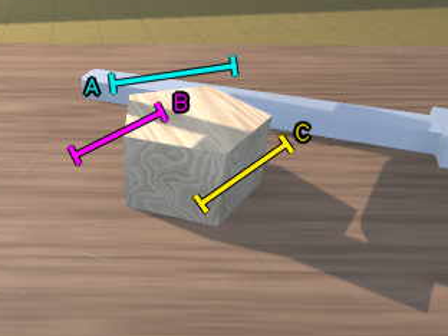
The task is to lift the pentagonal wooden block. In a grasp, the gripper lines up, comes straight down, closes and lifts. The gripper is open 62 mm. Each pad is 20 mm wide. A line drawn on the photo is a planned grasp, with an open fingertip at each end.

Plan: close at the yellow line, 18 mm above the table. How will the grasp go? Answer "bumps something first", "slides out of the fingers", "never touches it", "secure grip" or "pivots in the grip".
secure grip
